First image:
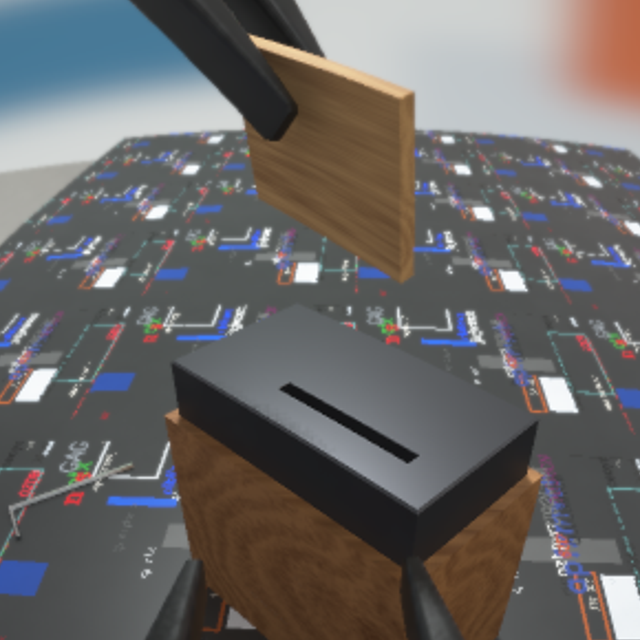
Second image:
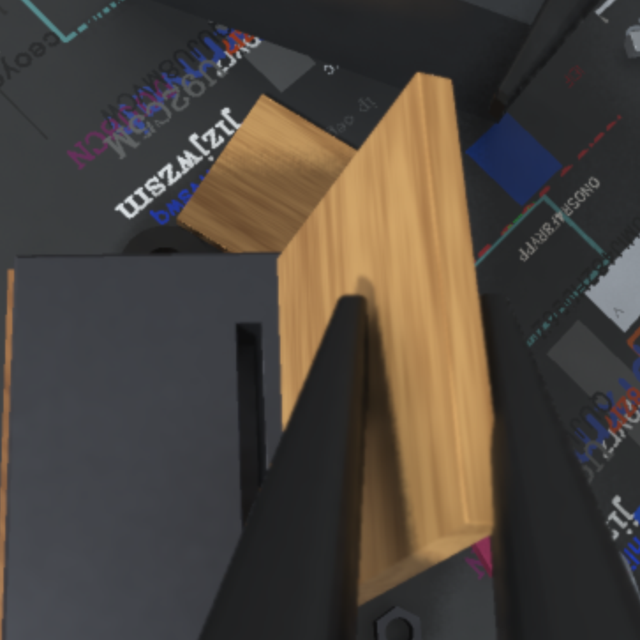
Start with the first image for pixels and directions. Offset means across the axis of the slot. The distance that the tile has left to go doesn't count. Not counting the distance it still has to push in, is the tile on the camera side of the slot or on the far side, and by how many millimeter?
On the far side, 1.3 mm.
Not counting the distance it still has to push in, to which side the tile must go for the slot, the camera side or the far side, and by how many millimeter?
To the camera side, 1.3 mm.
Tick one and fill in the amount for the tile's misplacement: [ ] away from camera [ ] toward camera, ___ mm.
Away from camera, 1.3 mm
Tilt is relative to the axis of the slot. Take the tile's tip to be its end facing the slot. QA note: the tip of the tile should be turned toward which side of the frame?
Left
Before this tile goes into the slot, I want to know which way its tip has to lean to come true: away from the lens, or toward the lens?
Toward the lens
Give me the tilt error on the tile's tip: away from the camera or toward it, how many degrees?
Away from the camera, 17°
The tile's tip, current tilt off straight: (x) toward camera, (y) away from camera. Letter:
y
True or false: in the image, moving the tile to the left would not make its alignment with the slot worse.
False
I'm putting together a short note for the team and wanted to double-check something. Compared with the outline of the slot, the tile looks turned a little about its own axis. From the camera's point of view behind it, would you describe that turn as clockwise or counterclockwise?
Clockwise
